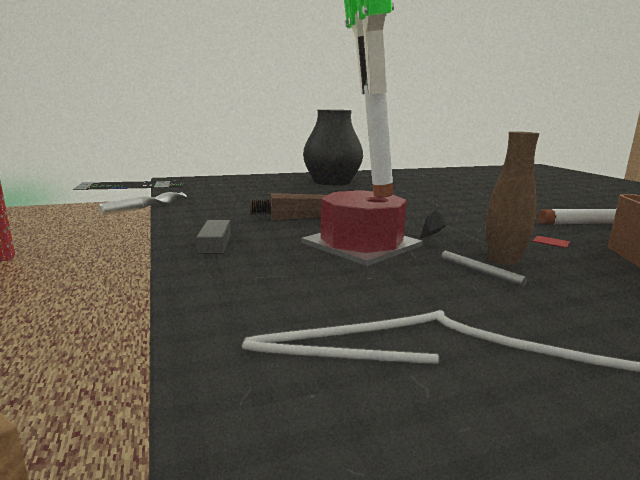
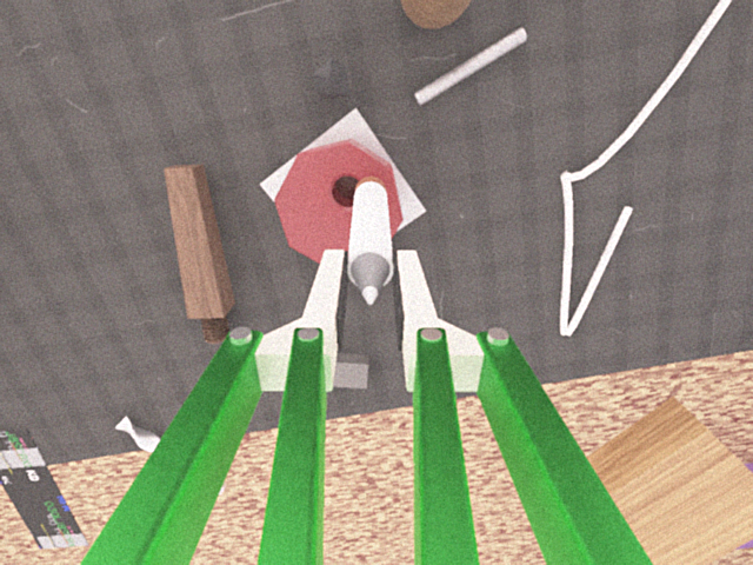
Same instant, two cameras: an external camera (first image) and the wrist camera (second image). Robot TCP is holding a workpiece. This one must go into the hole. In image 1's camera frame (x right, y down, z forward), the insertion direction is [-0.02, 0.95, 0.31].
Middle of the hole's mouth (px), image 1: x=376, y=199
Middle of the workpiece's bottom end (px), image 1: x=383, y=195
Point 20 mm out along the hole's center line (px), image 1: x=378, y=174
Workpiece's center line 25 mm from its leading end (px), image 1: x=380, y=162
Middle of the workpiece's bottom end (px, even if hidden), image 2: x=370, y=191
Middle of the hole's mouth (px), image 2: x=347, y=192
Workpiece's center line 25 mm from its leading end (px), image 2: x=370, y=209
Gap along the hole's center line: 6.0 mm
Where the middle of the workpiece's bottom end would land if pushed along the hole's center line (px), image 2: x=370, y=189
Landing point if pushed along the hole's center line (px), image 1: x=383, y=203

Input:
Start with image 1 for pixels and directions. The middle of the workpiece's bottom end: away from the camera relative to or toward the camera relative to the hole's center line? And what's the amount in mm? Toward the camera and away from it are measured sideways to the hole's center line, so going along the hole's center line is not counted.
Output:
Toward, 10.8 mm

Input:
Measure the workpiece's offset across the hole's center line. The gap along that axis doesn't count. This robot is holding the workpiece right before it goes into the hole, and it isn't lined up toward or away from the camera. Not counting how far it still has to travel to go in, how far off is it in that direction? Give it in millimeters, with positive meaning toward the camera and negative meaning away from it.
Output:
+10.8 mm

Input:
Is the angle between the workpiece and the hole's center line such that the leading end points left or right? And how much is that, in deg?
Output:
Right, 8.1°

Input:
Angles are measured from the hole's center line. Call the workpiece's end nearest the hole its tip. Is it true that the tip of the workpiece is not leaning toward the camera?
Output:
Yes

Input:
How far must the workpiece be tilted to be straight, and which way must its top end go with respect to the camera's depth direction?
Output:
2.9 degrees, top end away from the camera

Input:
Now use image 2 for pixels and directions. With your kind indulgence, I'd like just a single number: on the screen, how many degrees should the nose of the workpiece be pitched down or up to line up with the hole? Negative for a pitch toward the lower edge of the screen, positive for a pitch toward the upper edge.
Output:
-8.6°

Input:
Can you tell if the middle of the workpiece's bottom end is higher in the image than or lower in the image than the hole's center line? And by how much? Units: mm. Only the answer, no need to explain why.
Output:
Higher, 1.7 mm
